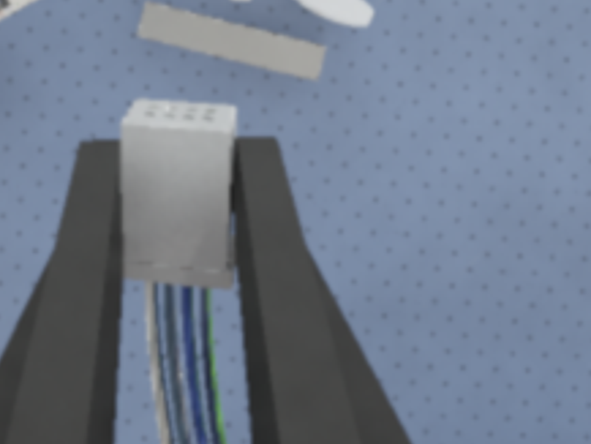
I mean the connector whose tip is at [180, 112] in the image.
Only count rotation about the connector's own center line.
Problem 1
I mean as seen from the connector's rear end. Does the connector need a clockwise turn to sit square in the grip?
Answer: Yes
